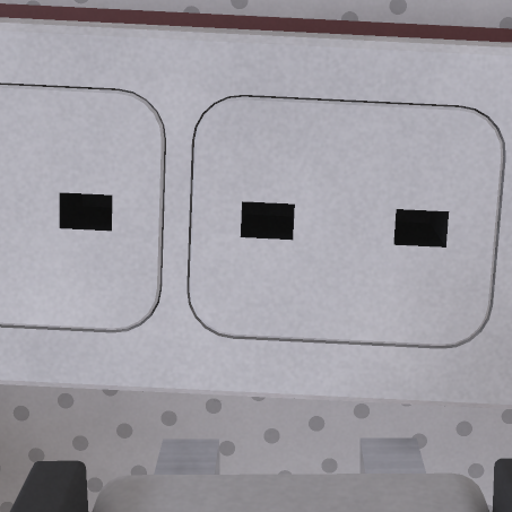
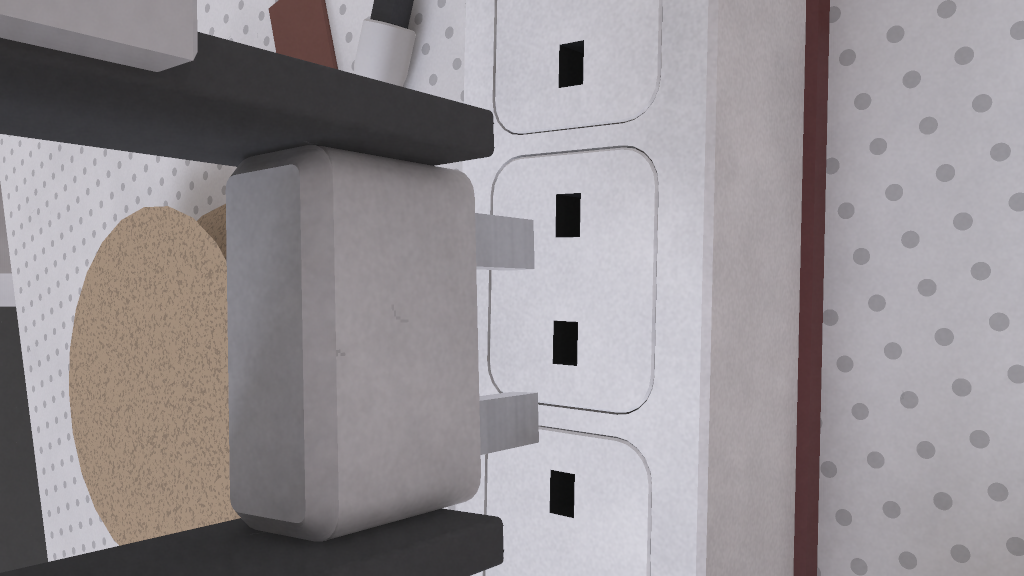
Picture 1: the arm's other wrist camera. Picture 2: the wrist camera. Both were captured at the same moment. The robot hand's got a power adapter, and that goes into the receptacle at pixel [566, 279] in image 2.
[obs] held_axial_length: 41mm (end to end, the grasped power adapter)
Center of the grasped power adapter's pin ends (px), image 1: (289, 452)
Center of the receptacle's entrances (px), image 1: (344, 224)
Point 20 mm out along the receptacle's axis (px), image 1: (353, 258)
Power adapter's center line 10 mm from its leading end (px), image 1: (290, 498)
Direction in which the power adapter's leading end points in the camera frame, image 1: [0.01, -0.21, 0.98]
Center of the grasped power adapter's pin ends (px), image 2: (525, 330)
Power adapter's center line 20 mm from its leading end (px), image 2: (419, 335)
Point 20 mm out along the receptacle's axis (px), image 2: (490, 277)
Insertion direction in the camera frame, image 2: [0.64, 0.01, 0.77]
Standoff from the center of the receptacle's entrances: 35 mm
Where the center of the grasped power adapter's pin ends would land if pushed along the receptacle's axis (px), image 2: (663, 324)
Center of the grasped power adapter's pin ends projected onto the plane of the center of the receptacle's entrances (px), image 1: (288, 350)
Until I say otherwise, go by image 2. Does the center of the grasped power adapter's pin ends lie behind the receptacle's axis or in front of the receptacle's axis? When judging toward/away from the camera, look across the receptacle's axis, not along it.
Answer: In front
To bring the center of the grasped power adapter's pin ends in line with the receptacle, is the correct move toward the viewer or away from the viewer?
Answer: Away
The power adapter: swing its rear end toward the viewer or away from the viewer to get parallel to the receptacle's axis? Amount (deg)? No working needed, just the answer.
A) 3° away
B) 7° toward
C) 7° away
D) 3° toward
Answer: A
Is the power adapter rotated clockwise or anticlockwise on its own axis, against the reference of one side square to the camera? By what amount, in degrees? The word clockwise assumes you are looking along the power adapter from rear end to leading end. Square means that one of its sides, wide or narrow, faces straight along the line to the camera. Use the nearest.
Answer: 2° clockwise
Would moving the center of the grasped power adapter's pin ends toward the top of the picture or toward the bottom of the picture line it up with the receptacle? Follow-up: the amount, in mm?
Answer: 8 mm up
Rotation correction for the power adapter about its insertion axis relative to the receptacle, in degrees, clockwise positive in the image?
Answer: +3
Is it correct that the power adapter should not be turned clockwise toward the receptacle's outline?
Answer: No
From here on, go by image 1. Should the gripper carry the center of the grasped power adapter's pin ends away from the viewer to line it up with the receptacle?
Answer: No
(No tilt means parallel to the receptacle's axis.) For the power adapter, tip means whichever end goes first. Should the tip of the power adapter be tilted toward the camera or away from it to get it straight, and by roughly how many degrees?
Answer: Away from the camera, 3°
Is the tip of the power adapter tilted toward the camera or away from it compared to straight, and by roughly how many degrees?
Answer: Toward the camera, 3°
